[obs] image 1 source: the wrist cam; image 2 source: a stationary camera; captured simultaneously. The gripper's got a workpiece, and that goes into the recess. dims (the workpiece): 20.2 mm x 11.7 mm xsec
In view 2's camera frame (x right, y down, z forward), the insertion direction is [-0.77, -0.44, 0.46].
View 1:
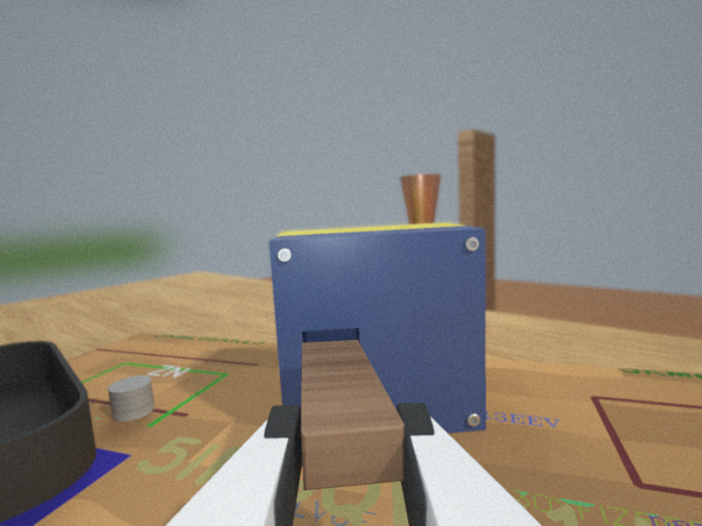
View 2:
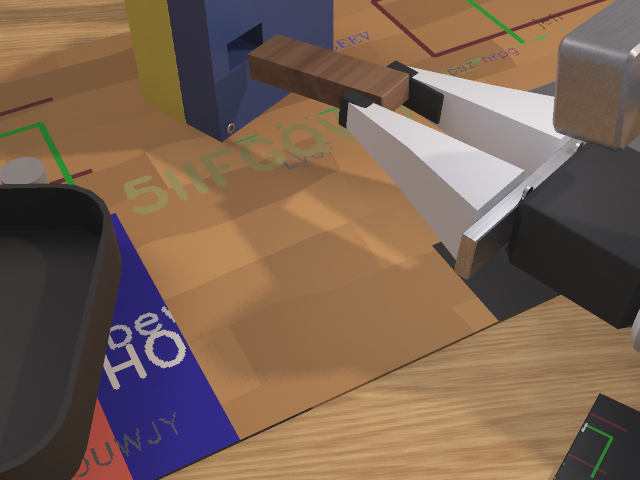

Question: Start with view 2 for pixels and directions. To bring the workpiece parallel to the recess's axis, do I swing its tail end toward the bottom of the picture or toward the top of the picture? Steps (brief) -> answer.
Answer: Leading end at (262, 55)
50 mm back along its center line: (359, 86)
If it were straight, that would be at (354, 98)
The difference has a component of 12.6 px toward the top of the picture
At about 2.5 px/mm, that's 12.6 / 2.5 = 5.0 mm
Its tail end leans asin(5.0 / 50) = 6° that way, so its leading end points toward the bottom of the picture
So: Down
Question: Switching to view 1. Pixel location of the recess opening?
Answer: (331, 346)
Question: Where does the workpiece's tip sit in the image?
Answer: (330, 356)
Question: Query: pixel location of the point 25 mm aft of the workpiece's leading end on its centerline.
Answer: (336, 381)
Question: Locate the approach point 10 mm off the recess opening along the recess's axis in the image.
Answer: (331, 355)
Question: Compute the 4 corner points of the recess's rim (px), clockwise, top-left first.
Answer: (301, 331), (358, 327), (360, 361), (304, 365)
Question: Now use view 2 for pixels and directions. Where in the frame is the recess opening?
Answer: (245, 46)
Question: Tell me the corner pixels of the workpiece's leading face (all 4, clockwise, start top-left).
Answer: (247, 54), (275, 35), (277, 57), (250, 76)
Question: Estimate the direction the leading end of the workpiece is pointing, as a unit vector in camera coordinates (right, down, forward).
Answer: [-0.81, -0.35, 0.47]
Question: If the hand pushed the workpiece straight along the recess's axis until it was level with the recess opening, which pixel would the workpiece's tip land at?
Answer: (244, 47)
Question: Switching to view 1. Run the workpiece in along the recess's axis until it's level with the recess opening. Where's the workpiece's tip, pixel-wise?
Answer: (330, 346)
